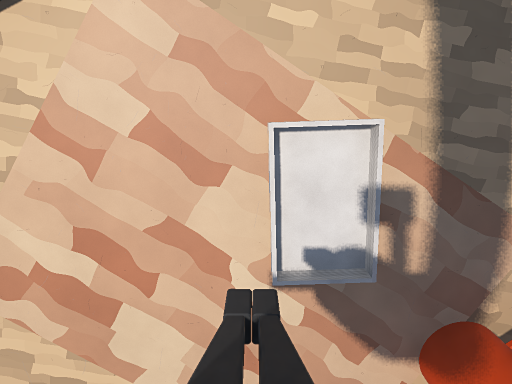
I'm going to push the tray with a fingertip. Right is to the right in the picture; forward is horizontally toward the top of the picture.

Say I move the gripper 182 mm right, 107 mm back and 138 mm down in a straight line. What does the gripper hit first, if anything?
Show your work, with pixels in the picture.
Path of the gripper's tip: [252, 302] to [455, 326]
Height above the table: 168 mm to 30 mm
Nothing is in the way.
Answer: Nothing
